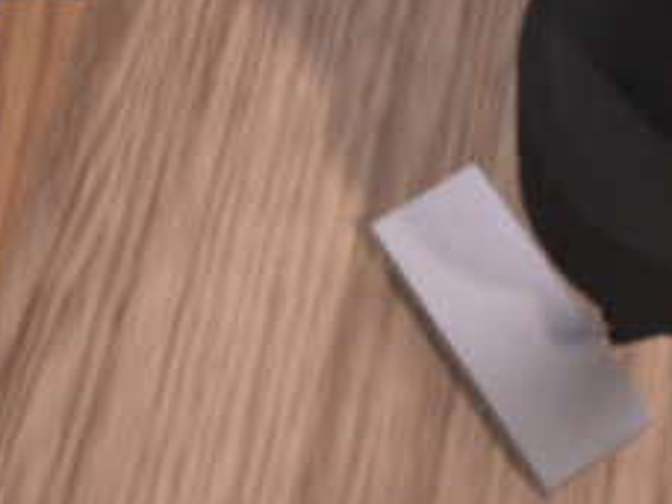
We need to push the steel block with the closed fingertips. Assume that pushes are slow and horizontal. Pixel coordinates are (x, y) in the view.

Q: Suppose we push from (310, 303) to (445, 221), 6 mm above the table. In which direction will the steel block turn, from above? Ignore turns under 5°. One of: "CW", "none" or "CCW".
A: CW

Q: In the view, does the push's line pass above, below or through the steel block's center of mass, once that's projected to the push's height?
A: Above it

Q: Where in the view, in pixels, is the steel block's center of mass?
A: (510, 334)

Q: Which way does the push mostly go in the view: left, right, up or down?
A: right
